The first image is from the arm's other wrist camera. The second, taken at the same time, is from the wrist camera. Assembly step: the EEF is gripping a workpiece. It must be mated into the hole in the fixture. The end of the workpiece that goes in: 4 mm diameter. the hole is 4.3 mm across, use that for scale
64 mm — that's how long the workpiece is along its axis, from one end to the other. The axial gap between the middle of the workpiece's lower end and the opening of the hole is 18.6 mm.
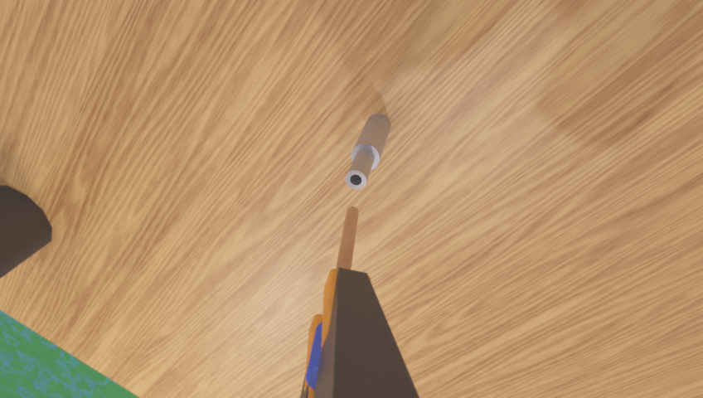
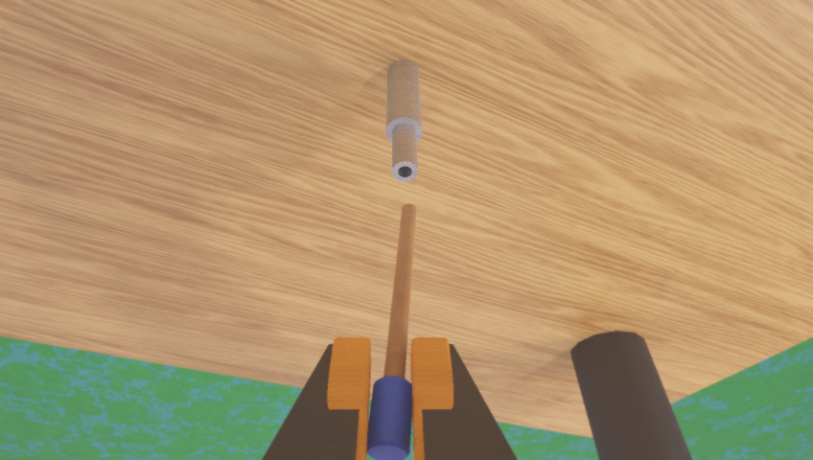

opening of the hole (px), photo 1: (355, 180)
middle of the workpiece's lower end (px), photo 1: (352, 211)
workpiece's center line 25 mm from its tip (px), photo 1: (345, 257)
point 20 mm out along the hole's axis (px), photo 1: (343, 208)
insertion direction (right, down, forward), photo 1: [0.20, -0.50, 0.84]
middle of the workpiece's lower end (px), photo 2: (409, 209)
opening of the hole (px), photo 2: (405, 171)
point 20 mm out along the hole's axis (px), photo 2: (406, 220)
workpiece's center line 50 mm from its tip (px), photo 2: (394, 376)
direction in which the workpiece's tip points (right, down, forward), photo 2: [0.06, -0.66, 0.74]
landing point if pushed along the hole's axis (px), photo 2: (407, 164)
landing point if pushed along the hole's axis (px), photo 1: (362, 184)
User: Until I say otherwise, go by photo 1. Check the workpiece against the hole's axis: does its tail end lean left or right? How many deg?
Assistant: right, 5.6°
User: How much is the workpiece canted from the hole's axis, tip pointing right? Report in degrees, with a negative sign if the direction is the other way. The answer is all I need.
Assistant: -5.6
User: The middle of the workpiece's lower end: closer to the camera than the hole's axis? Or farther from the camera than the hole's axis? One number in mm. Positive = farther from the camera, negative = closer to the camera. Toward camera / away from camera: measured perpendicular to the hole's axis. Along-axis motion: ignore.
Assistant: 0.7
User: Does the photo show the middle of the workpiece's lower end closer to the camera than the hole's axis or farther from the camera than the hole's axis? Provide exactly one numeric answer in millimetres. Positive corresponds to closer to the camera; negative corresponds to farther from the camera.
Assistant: -0.7
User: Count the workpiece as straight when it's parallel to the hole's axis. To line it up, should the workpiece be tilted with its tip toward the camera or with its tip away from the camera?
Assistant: Tilt it 4.8° with its tip toward the camera.
